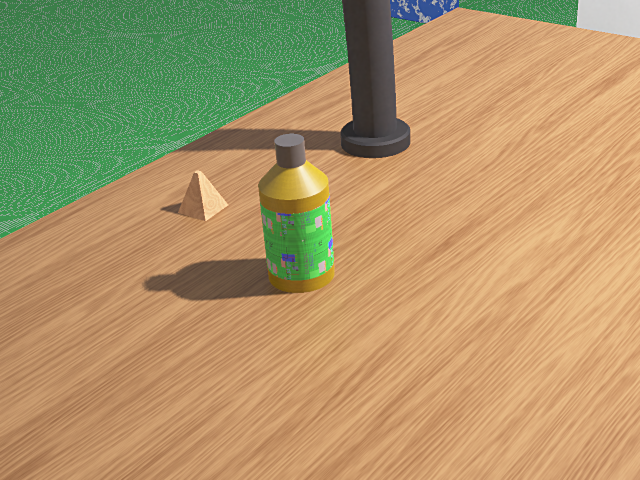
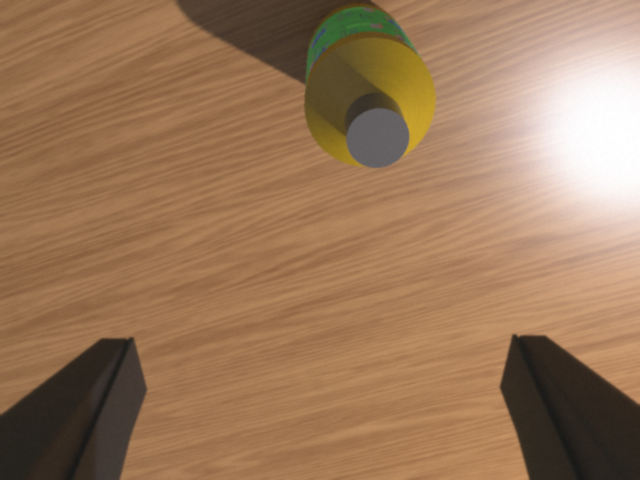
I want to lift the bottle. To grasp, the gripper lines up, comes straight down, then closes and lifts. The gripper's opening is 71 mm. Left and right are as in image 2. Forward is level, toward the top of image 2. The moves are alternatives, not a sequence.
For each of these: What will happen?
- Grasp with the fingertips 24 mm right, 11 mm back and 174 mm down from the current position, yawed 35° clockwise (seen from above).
It's held firmly, and lifts cleanly.
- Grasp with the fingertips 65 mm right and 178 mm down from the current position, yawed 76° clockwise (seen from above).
The fingers miss it, and close on air.
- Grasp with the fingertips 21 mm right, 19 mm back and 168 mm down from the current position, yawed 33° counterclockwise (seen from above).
It's held firmly, and lifts cleanly.
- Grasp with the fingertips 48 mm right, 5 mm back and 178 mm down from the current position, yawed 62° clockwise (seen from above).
It slips out as the fingers close.
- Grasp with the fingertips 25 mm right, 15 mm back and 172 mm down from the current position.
It's held firmly, and lifts cleanly.
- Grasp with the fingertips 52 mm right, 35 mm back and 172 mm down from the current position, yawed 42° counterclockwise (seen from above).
The fingers miss it, and close on air.
